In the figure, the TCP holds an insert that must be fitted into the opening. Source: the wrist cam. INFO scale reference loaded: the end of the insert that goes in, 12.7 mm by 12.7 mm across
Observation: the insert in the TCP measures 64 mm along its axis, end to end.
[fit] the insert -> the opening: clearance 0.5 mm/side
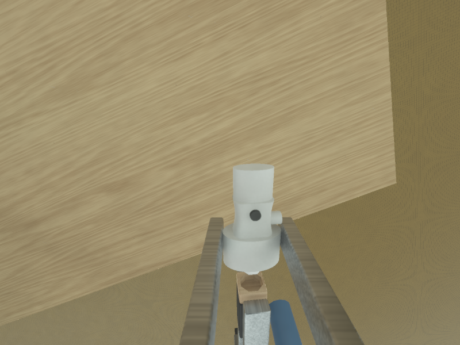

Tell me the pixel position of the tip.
[251, 266]
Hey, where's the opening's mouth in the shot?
[251, 281]
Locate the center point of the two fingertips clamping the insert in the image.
[250, 227]
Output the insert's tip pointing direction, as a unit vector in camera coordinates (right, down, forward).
[0.01, 0.95, 0.30]
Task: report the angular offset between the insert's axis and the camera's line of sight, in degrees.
46°
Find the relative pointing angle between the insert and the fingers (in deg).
87°
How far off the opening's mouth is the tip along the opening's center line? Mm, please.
12.0 mm
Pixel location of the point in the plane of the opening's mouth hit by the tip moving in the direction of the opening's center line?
[250, 281]
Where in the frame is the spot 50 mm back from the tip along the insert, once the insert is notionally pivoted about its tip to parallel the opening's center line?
[252, 191]
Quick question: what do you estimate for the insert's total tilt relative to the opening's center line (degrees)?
0°
